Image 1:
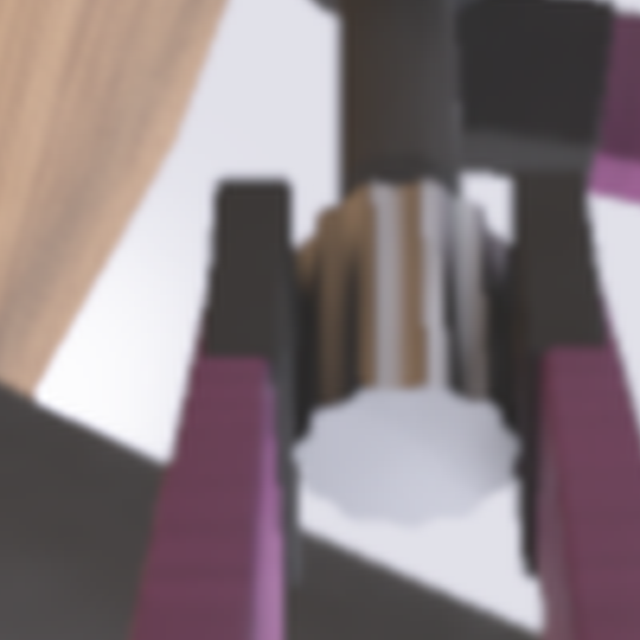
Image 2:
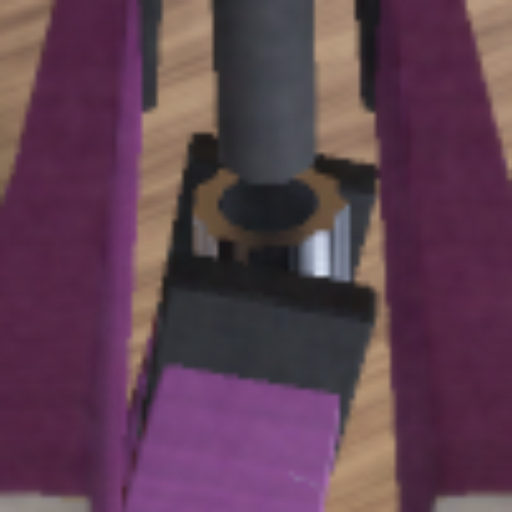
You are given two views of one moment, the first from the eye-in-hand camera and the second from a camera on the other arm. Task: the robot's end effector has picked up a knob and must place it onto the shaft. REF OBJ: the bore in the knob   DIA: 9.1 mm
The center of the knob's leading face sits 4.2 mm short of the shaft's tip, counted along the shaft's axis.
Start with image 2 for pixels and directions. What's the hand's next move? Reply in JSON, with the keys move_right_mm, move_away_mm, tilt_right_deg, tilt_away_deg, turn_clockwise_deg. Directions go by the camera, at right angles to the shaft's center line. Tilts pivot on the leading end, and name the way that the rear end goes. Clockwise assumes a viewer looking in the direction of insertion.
{"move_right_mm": 0.0, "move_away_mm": 0.1, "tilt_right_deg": 0, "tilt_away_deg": 0, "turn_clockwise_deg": 0}
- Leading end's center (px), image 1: (402, 256)
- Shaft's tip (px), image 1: (399, 211)
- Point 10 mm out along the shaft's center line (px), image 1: (402, 320)
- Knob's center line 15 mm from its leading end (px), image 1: (406, 429)
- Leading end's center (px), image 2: (268, 202)
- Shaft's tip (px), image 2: (267, 163)
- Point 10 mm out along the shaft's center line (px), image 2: (269, 253)
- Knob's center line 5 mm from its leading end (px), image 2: (269, 247)
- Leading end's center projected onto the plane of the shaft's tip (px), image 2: (267, 164)
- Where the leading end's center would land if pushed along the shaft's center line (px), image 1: (400, 211)
